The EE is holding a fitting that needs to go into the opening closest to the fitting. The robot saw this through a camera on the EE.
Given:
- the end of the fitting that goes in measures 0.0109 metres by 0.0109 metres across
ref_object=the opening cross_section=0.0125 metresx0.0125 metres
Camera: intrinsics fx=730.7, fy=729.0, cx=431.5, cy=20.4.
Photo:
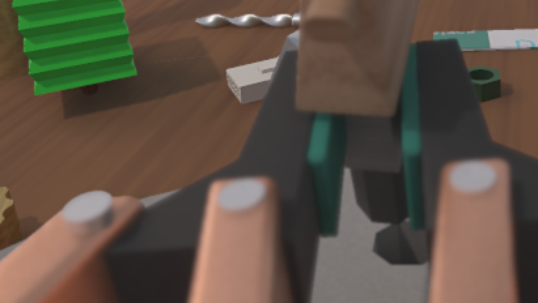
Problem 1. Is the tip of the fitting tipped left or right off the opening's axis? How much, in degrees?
2° right
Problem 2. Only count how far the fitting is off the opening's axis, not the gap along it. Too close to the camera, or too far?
Too close.
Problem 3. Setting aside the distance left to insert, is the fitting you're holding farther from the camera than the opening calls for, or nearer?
Nearer
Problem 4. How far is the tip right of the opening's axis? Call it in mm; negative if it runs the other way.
-2.7
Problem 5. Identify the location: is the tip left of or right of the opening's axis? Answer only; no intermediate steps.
Left
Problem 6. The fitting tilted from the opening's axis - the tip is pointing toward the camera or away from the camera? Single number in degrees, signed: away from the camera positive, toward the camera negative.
21
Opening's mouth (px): (409, 241)
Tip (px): (391, 197)
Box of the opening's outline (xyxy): [372, 220, 445, 265]
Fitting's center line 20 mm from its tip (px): (380, 119)
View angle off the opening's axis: 53°
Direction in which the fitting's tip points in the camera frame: [0.04, 0.75, 0.66]
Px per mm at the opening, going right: 5.7
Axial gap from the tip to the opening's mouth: 10.5 mm
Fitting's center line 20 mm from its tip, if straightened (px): (384, 91)
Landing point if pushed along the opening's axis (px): (394, 248)
